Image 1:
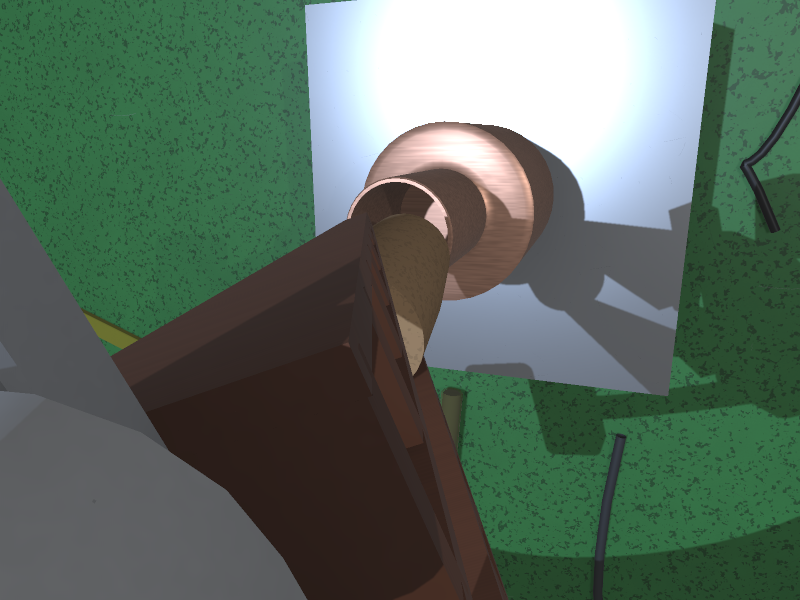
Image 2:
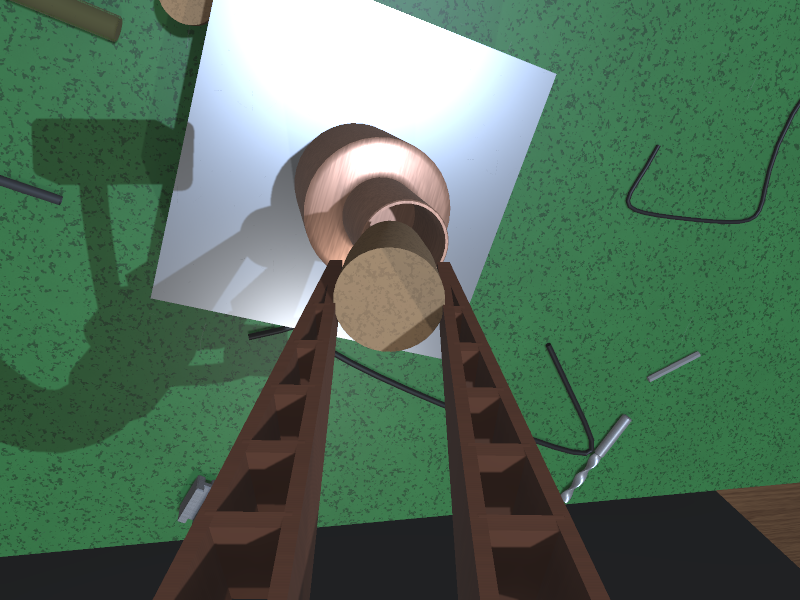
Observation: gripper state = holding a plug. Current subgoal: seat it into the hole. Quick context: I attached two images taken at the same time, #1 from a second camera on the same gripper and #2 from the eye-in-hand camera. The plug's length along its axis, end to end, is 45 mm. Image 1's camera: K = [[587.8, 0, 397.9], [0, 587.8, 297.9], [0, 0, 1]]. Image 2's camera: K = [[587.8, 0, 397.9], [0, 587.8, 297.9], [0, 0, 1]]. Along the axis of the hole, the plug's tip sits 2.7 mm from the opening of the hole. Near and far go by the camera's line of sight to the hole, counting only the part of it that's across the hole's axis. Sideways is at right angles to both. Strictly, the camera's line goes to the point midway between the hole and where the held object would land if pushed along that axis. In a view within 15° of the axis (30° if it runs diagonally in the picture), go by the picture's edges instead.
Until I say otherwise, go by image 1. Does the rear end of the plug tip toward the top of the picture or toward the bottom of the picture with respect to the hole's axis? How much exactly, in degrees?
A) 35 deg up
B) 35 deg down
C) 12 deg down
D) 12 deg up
C
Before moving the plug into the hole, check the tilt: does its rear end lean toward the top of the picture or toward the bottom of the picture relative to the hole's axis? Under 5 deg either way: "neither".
down
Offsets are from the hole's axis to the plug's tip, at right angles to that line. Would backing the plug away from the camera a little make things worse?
No
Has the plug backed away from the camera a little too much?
No
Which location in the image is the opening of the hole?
(397, 235)
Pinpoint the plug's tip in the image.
(407, 254)
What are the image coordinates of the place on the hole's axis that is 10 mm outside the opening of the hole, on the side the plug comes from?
(384, 240)
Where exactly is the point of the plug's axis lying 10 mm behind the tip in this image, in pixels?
(397, 269)
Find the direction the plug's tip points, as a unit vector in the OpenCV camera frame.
[0.27, -0.44, 0.85]
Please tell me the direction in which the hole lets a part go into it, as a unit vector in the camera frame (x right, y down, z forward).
[0.34, -0.25, 0.91]
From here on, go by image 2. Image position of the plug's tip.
(390, 254)
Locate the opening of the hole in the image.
(404, 245)
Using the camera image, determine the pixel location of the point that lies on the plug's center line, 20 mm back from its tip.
(389, 272)
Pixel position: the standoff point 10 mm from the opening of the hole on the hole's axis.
(411, 253)
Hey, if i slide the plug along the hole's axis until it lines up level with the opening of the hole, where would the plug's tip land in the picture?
(388, 252)
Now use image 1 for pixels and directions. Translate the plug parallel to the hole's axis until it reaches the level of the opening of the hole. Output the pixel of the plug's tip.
(410, 253)
